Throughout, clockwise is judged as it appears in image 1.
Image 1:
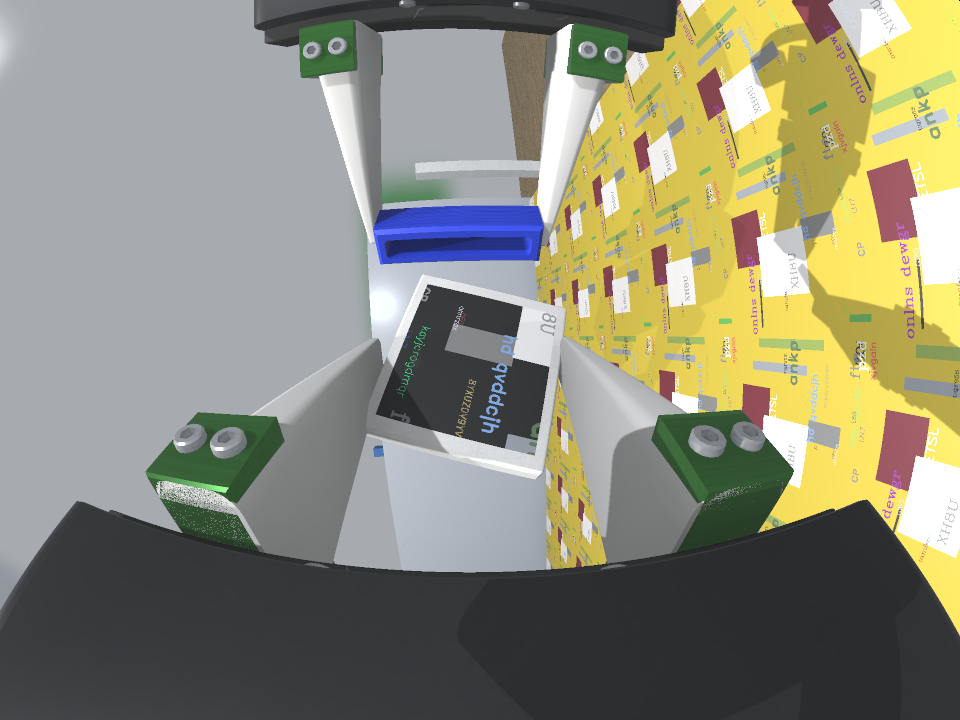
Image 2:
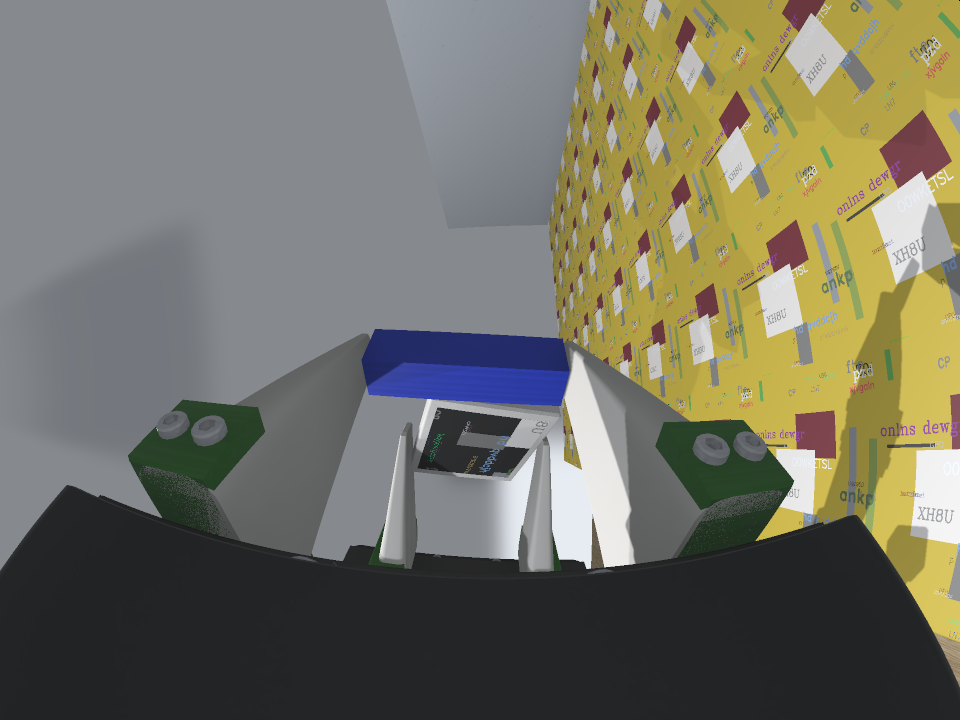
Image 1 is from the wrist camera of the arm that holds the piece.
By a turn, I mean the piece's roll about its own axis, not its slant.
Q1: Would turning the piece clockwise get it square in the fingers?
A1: no
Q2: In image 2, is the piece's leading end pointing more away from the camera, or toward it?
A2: toward
